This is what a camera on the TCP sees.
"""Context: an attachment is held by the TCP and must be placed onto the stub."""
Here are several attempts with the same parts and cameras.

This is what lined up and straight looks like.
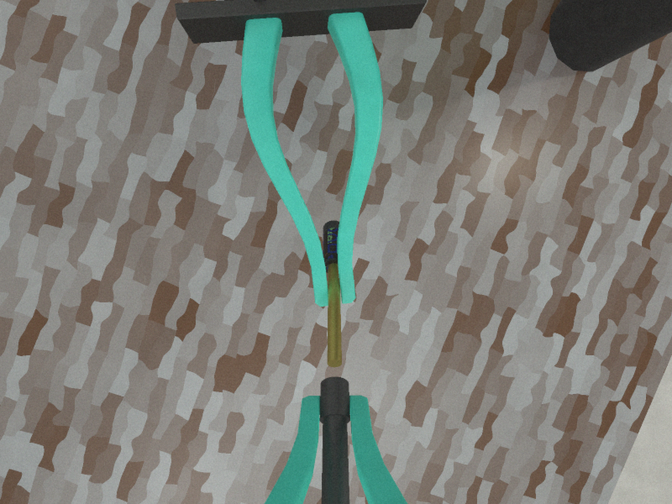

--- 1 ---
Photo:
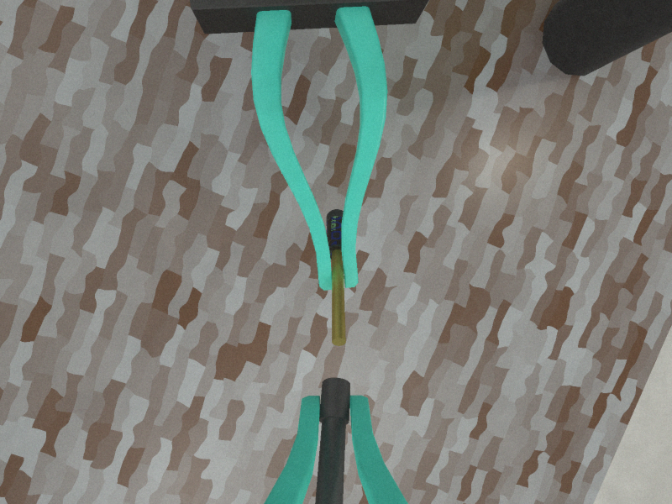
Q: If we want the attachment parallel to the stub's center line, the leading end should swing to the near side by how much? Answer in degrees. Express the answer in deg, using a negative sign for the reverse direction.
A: -5
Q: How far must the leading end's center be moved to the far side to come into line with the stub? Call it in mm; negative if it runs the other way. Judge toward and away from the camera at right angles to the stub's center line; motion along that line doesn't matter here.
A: -0.4
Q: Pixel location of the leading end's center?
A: (336, 382)
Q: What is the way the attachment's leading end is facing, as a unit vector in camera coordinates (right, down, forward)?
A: [0.06, -0.75, 0.66]

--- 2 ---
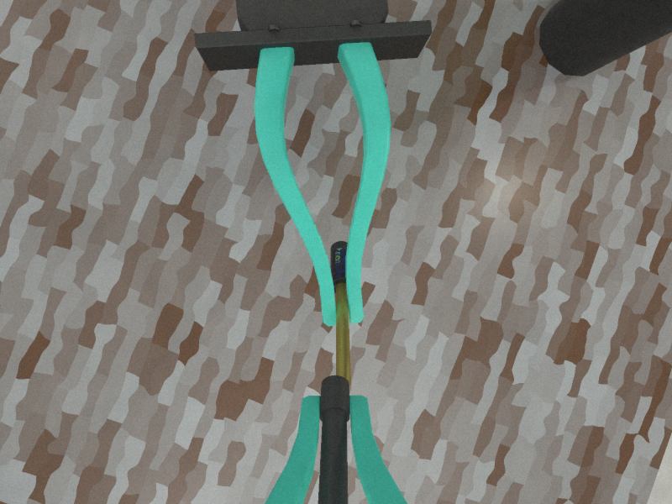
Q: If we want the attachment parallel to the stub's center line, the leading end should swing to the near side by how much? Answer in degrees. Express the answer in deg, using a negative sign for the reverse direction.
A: 7
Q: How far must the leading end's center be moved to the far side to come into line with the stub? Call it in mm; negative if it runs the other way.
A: 0.9
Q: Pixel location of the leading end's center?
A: (335, 384)
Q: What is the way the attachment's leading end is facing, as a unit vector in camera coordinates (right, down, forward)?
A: [0.01, -0.52, 0.86]

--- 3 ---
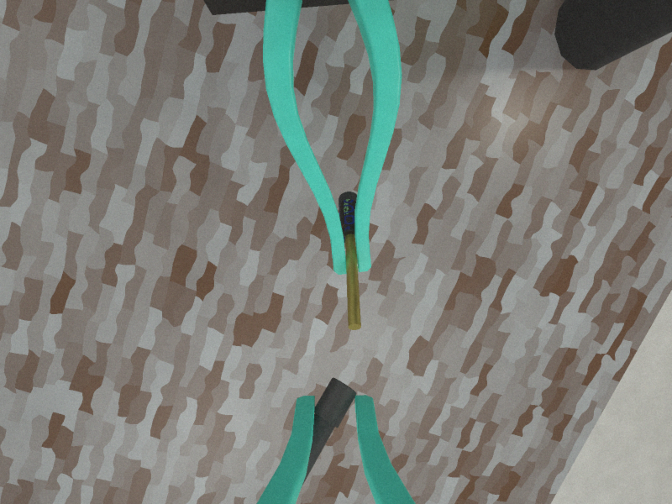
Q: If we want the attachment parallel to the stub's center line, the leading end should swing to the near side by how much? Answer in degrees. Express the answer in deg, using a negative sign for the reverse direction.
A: -13
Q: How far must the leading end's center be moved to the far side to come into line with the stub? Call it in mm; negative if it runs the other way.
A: 9.4
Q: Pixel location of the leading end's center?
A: (344, 385)
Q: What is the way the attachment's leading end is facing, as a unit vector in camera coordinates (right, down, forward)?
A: [0.52, -0.77, 0.36]
